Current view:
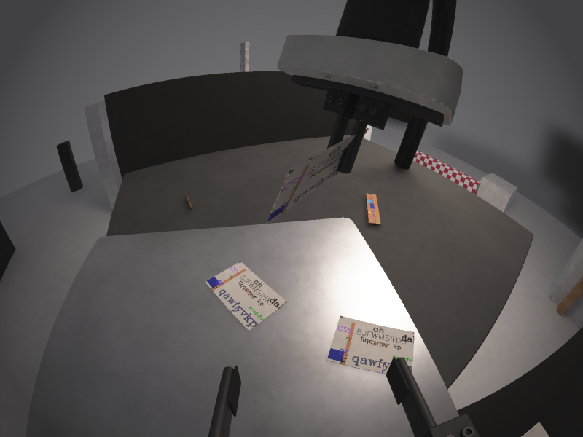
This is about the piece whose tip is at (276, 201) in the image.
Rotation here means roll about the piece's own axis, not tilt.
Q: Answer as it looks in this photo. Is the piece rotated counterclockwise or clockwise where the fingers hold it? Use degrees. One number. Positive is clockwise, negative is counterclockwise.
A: 23

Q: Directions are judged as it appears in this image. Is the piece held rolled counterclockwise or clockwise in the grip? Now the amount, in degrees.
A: clockwise, 23 degrees
